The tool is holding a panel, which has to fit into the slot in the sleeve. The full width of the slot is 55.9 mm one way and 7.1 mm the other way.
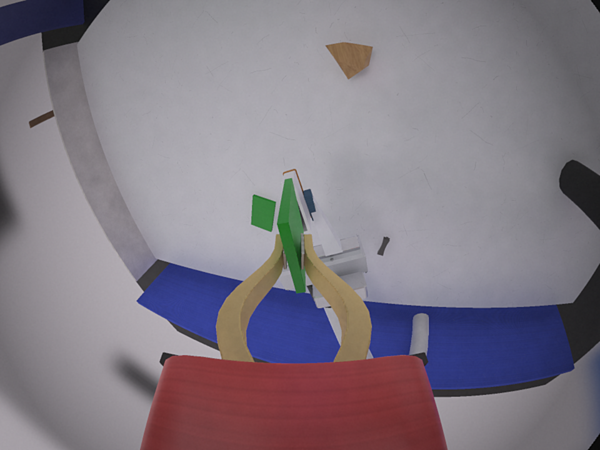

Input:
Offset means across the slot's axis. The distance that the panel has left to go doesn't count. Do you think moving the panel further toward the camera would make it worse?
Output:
Yes
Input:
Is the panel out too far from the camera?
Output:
No
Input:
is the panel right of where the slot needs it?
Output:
no
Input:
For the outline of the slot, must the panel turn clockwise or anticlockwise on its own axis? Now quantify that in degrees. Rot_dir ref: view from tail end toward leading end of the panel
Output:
6.5° anticlockwise
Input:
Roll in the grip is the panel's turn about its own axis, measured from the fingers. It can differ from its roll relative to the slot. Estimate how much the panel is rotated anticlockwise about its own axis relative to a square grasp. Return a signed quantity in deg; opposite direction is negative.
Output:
11.8
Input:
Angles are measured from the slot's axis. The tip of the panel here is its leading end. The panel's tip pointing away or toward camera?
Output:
away
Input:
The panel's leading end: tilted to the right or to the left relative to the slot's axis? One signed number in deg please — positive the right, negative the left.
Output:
-1.6
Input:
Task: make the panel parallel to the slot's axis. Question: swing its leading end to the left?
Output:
No
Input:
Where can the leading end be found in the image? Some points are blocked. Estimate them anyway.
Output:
(294, 206)
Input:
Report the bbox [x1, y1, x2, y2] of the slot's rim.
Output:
[284, 184, 307, 232]
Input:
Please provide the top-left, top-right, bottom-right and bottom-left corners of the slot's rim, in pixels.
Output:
(284, 186), (291, 184), (307, 230), (301, 232)
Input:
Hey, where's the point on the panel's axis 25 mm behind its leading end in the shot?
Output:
(294, 217)
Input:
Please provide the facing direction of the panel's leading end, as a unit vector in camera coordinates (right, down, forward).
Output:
[0.02, -0.46, 0.89]
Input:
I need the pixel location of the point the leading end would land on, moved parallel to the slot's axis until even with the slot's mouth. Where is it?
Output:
(295, 199)
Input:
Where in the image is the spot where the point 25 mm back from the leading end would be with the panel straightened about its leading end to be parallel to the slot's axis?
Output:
(293, 218)
